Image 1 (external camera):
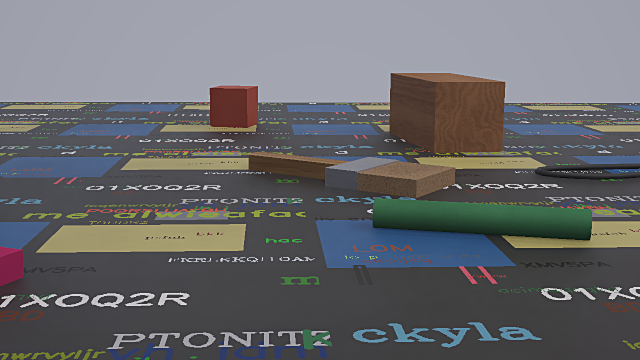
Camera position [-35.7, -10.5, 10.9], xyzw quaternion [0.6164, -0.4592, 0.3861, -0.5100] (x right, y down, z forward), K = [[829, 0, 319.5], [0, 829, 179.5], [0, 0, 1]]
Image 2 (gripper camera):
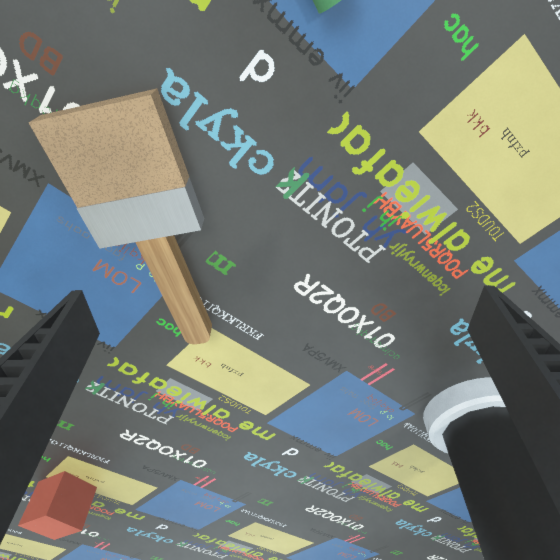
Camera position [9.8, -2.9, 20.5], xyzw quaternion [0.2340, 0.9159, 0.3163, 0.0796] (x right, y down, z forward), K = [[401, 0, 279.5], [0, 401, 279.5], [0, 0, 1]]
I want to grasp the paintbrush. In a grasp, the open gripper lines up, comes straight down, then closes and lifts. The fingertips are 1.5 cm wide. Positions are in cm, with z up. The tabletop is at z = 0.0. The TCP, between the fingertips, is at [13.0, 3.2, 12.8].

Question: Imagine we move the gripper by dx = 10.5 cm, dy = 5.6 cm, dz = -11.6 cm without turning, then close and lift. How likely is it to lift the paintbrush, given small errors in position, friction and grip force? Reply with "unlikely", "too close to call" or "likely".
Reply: too close to call
